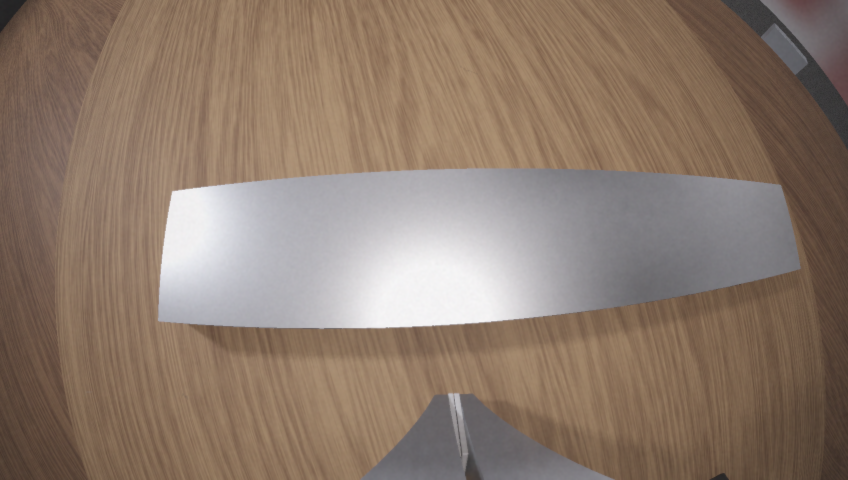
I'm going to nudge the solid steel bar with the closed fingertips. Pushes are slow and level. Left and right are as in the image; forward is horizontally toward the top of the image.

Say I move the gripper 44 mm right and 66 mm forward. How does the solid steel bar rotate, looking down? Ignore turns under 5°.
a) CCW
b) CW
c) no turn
b

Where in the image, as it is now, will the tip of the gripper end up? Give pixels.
[579, 184]

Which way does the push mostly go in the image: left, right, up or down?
up

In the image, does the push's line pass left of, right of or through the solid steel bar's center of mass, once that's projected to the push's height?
Left of it
